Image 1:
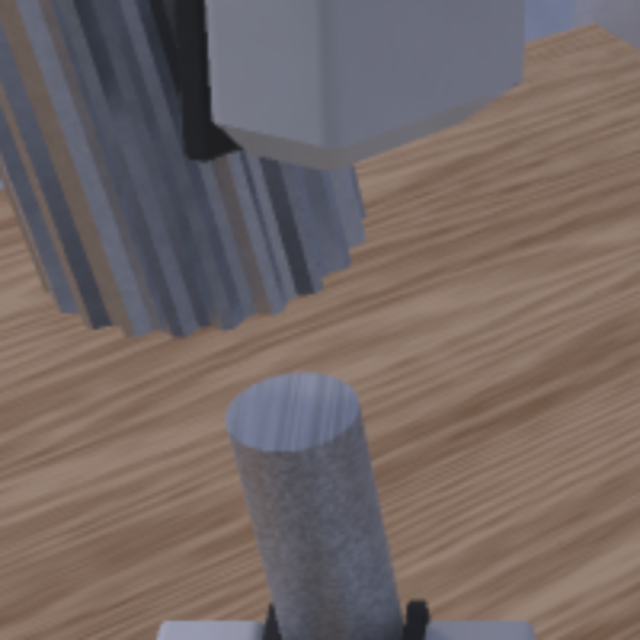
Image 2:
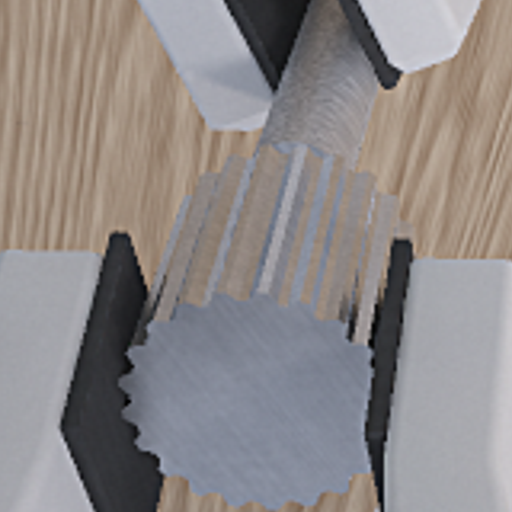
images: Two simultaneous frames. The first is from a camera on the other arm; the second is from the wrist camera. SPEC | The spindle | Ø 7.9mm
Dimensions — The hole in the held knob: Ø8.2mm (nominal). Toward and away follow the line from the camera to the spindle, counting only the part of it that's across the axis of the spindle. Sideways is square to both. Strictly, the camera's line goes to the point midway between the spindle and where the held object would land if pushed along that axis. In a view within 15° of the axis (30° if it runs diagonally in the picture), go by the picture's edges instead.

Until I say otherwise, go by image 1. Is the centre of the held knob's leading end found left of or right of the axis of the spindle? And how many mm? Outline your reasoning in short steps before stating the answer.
Leading end at [205, 245], spindle at [292, 411]
Gap along the axis ≈ 11.5 mm
Pushed straight on, it lands at [248, 416]
Its miss has a component of 43.4 px left
Scale that way ≈ 17.19 px/mm
Offset = 43.4 / 17.19 = 2.5 mm
Answer: 2.5 mm left

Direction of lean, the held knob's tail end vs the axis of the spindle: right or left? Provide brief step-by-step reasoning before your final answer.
Leading end at [205, 245]
10 mm back along its center line: [152, 74]
If it were straight, that would be at [162, 73]
The difference has a component of 10.0 px left
At about 20.0 px/mm, that's 10.0 / 20.0 = 0.5 mm
Its tail end leans asin(0.5 / 10) = 3° that way, so its leading end points right
Answer: left

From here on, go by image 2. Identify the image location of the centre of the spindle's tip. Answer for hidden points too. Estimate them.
[297, 185]

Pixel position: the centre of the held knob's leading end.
[297, 251]

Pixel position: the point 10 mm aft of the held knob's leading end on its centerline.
[278, 326]

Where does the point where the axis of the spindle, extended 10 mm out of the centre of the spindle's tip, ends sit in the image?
[273, 255]

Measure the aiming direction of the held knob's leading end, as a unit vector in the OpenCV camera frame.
[-0.05, -0.58, 0.81]

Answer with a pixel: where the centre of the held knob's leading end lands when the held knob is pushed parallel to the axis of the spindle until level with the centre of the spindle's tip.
[322, 171]
